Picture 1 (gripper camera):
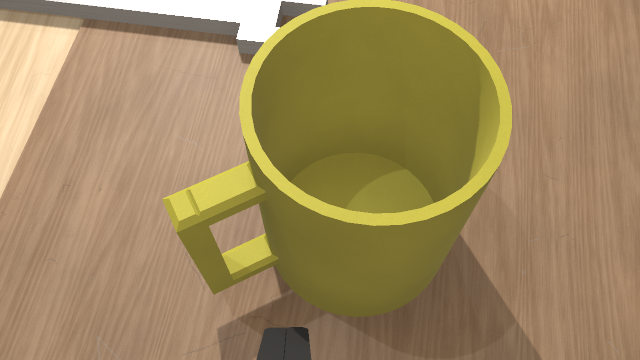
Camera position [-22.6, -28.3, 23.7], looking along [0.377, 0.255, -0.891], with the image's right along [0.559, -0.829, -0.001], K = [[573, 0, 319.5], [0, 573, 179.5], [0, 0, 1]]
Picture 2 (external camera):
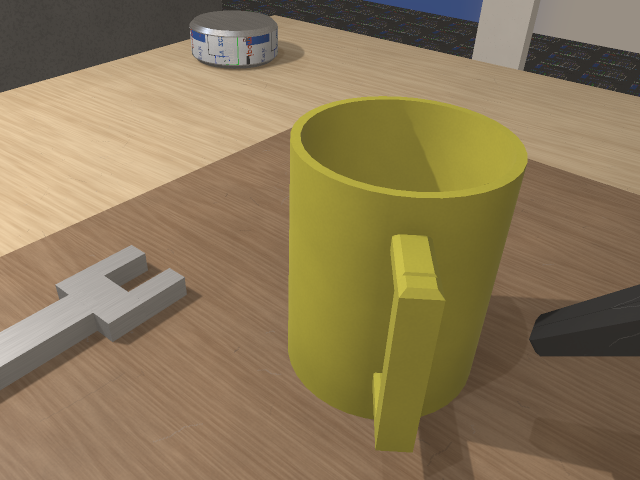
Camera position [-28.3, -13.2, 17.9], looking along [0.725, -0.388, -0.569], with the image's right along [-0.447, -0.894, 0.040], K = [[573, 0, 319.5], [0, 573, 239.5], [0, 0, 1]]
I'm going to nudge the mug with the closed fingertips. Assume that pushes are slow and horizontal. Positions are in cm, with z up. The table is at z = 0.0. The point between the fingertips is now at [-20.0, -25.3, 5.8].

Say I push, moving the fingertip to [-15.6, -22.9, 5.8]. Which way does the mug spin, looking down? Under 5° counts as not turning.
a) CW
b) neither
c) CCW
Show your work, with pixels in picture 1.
The push goes from [286, 333] to [305, 187].
In picture 1, it goes mostly up.
The center of mass is at [348, 191]. Projected to the push's height, it's at [350, 172].
The push's line passes left of the center of mass.
Pushing up, left of the center of mass, turns it clockwise.
Answer: a
